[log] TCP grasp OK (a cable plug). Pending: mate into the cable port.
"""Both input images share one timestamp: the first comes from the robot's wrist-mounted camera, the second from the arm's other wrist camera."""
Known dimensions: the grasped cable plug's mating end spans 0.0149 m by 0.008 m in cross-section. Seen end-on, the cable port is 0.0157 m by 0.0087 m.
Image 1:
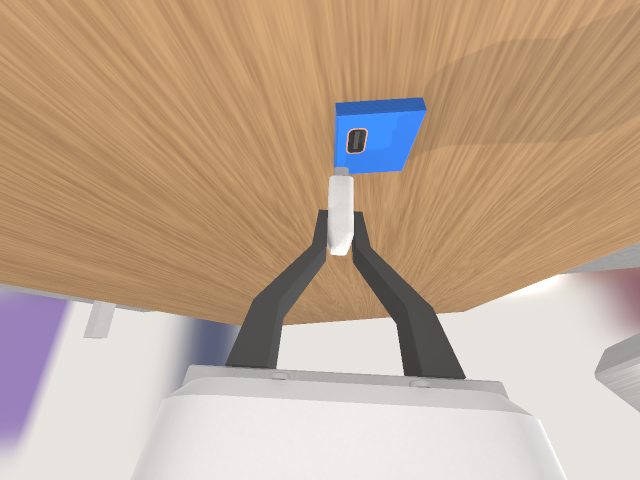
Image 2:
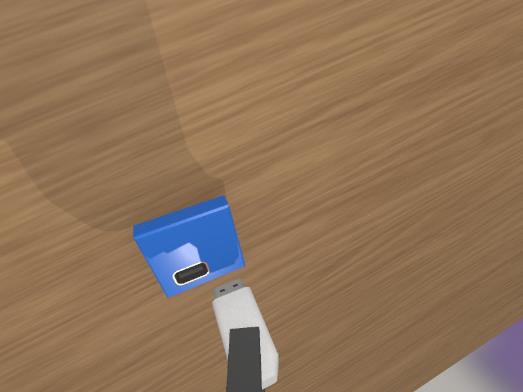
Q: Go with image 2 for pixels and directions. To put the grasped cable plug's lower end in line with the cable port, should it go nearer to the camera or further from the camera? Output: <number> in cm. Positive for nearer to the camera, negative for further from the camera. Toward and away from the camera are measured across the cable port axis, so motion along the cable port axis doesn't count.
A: +0.75

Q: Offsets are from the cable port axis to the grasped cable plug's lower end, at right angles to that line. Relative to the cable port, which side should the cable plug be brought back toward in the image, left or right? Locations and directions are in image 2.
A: Left

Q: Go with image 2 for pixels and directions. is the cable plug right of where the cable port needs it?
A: yes

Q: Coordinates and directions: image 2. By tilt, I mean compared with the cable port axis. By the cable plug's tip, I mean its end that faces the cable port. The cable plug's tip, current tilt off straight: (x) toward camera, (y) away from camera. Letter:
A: x

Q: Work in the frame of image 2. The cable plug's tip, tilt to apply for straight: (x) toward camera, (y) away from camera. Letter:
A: y

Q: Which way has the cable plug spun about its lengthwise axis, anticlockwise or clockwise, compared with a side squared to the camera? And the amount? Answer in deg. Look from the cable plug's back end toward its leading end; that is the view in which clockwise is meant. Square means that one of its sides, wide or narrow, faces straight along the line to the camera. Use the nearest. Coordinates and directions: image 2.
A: clockwise, 2 degrees
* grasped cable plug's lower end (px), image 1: (340, 175)
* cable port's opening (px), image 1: (356, 141)
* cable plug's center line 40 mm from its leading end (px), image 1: (339, 241)
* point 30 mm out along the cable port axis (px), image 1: (363, 189)
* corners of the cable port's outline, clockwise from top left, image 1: (349, 130), (367, 128), (363, 152), (347, 153)
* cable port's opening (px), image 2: (191, 273)
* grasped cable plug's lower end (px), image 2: (228, 287)
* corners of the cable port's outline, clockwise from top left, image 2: (172, 273), (204, 261), (209, 273), (178, 285)
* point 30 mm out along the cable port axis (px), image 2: (202, 325)
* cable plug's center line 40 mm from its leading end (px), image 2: (257, 371)
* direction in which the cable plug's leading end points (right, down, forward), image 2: [-0.38, -0.56, 0.74]
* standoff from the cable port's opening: 0.97 cm
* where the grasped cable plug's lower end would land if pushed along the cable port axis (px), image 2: (223, 273)
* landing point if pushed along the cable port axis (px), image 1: (339, 162)
